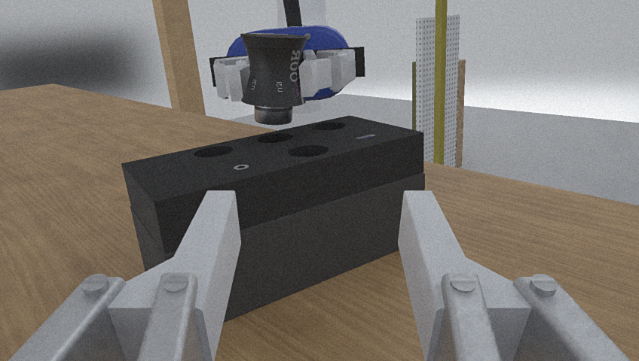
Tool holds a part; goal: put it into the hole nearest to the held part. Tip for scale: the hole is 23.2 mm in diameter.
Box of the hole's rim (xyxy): [256, 133, 293, 143]
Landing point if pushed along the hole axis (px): (275, 140)
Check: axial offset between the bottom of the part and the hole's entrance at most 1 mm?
No
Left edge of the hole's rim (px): (256, 139)
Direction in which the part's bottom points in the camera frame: [-0.04, 0.94, 0.35]
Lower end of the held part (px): (273, 120)
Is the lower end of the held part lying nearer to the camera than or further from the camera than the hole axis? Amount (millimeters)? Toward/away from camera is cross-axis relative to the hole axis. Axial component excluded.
Unclear from this view: probably between 10 mm nearer and 2 mm further. I'd look again from closer, or from another side.
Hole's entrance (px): (275, 138)
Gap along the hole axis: 13 mm
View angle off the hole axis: 76.0°
